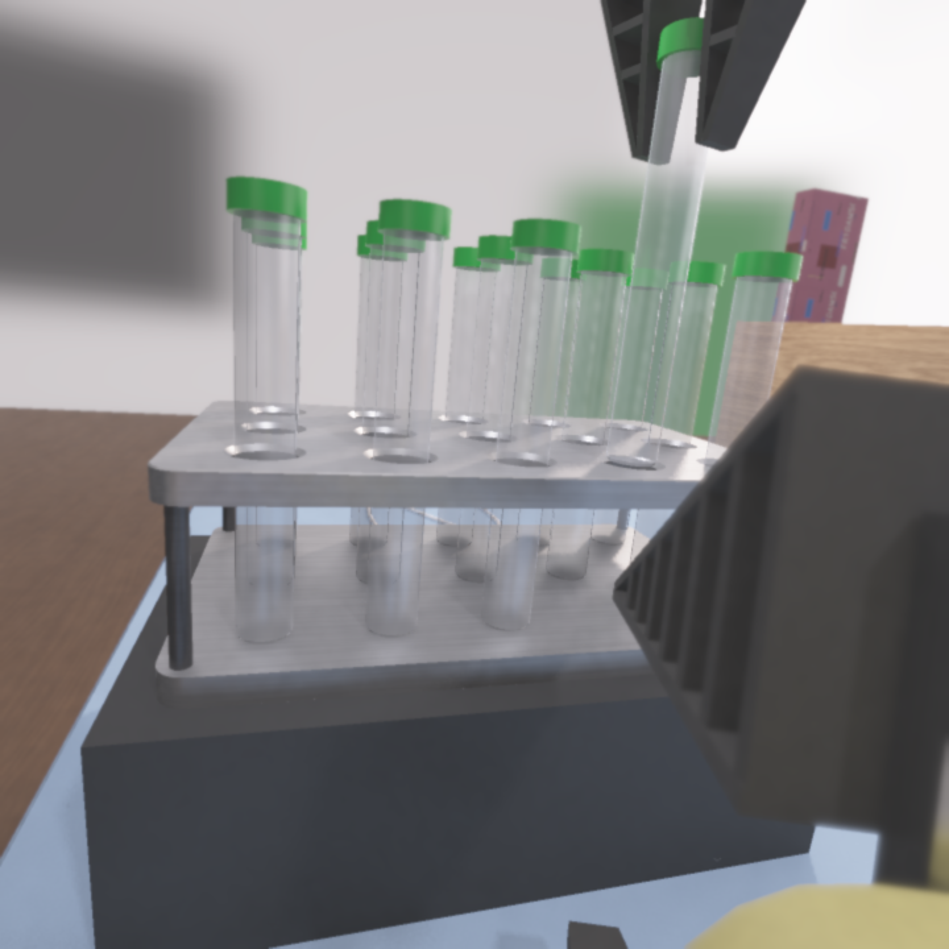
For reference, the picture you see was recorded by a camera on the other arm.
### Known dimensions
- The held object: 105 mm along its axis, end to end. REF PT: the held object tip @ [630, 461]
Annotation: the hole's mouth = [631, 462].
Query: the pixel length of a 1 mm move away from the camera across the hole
0.7

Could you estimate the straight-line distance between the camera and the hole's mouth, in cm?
17.7 cm

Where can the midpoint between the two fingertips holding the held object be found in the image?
[681, 153]

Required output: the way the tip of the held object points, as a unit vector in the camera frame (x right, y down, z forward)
[-0.09, 0.97, 0.22]

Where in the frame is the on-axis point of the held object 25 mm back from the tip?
[644, 371]

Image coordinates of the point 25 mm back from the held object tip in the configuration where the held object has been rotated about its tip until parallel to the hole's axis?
[644, 371]

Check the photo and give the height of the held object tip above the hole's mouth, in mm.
0

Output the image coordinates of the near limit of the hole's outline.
[630, 467]

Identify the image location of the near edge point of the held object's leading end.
[630, 465]

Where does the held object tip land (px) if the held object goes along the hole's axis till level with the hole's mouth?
[630, 462]

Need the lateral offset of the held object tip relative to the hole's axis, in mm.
0
